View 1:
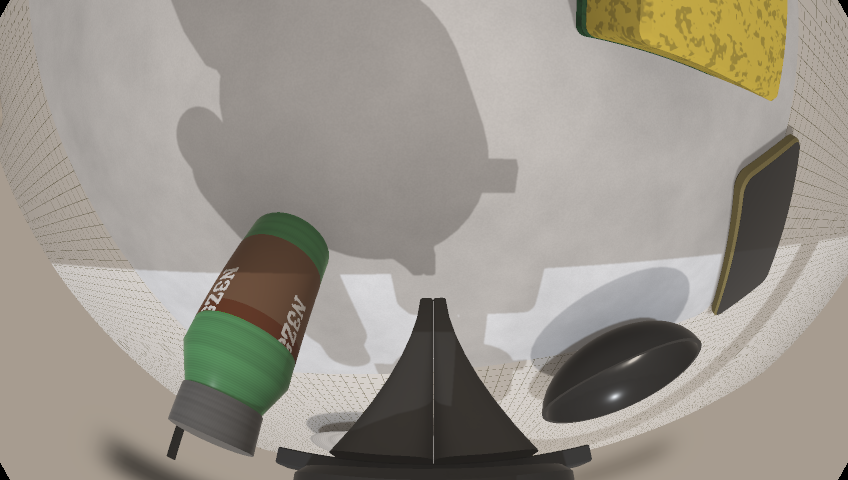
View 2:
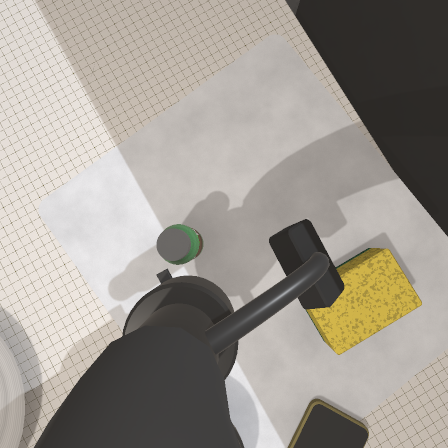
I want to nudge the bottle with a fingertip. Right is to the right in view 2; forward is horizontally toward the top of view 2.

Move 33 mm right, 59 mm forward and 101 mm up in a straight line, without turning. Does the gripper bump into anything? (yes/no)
no
